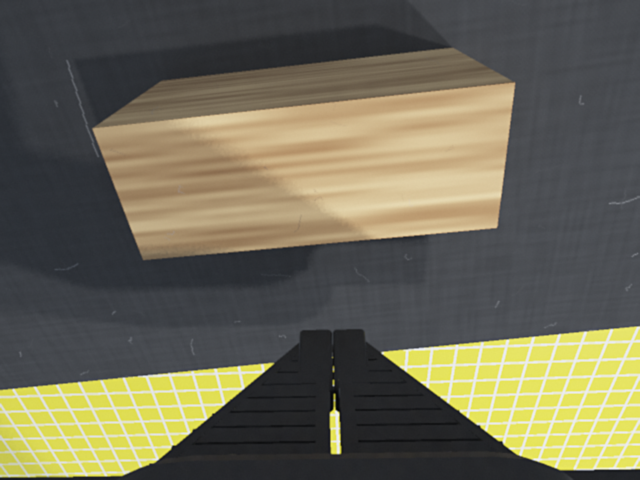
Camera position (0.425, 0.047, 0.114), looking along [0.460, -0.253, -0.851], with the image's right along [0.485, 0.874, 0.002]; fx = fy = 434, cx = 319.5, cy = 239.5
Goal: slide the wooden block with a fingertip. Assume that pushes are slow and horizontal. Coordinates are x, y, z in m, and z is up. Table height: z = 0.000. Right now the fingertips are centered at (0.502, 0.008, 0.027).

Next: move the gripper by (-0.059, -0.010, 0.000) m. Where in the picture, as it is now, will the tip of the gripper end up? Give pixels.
(164, 185)

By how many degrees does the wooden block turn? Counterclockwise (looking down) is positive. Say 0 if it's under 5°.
-22

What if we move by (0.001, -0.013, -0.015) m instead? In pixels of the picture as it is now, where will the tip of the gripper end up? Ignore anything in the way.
(294, 322)
